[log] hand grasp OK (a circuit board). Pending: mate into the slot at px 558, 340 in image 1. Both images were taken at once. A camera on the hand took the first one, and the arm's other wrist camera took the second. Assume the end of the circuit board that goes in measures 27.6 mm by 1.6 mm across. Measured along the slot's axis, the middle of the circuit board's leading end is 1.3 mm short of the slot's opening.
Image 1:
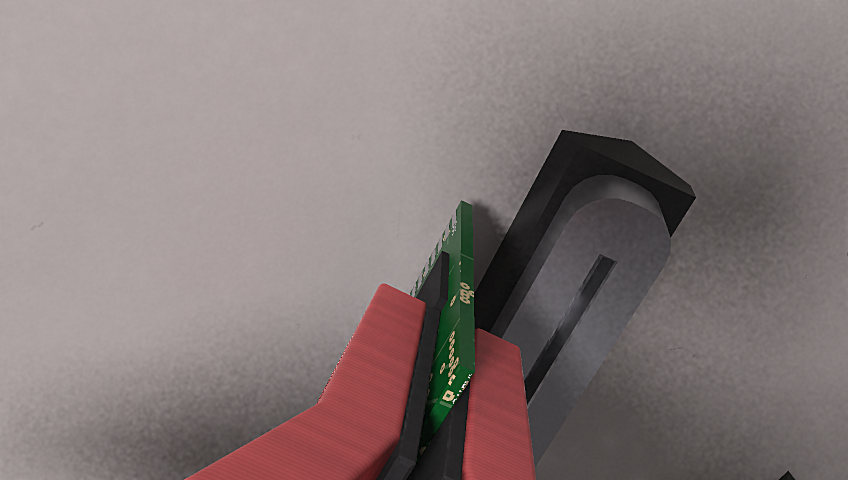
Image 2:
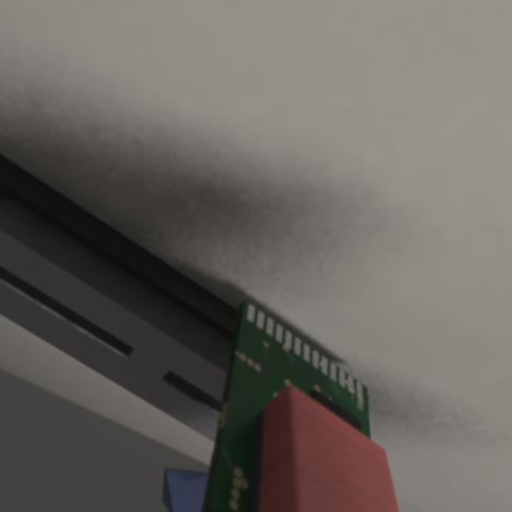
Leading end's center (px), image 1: [420, 285]
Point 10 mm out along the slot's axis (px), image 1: [561, 381]
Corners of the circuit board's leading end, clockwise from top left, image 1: [461, 199], [472, 204], [383, 362], [373, 358]
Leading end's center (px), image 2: [304, 346]
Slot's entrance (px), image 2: [230, 414]
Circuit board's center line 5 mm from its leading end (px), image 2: [303, 368]
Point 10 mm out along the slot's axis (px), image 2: [224, 460]
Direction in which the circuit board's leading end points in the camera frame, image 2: [0.04, -0.42, 0.91]
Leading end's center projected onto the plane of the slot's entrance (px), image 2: [304, 341]
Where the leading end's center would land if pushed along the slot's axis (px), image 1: [421, 280]

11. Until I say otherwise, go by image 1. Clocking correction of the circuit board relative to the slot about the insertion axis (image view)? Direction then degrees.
CCW 2.3 deg

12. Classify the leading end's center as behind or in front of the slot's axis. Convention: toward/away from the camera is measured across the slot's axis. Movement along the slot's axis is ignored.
In front

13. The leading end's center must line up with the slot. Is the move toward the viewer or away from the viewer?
Away

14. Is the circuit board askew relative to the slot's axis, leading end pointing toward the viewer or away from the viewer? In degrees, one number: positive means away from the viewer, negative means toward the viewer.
-1.3

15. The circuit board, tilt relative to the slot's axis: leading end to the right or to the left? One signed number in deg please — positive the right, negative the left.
-3.4

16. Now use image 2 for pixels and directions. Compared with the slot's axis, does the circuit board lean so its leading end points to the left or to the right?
Right

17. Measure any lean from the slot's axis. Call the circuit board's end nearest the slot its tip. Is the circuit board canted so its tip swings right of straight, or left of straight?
Right
